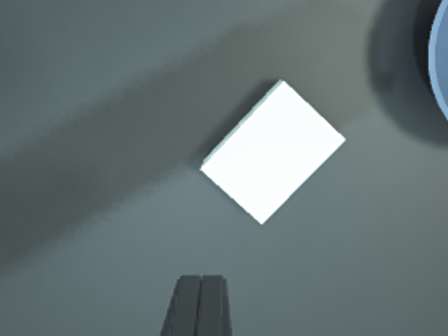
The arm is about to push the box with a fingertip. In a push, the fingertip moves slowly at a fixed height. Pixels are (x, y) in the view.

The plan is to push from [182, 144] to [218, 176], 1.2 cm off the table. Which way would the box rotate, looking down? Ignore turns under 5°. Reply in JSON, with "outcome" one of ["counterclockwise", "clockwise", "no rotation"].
{"outcome": "counterclockwise"}
